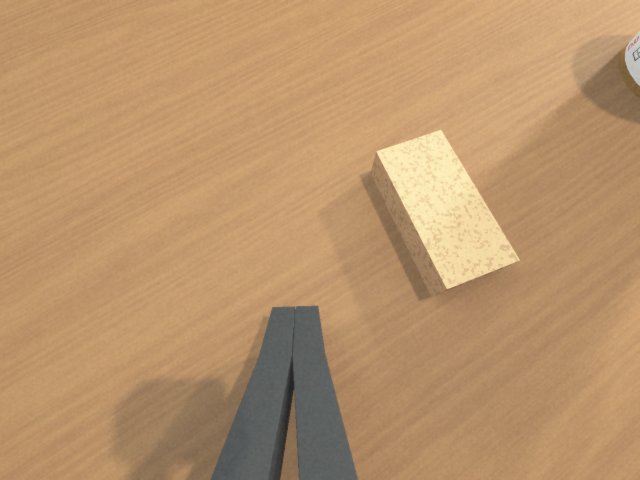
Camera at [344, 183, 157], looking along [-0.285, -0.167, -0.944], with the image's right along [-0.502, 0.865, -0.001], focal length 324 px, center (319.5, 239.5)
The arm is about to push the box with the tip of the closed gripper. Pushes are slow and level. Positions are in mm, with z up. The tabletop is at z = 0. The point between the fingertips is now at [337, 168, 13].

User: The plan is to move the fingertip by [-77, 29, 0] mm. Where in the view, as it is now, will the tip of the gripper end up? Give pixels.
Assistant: [429, 212]

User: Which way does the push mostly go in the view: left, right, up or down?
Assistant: right

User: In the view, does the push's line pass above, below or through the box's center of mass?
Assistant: Through it

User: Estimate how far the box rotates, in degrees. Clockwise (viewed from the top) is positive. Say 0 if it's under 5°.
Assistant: 0
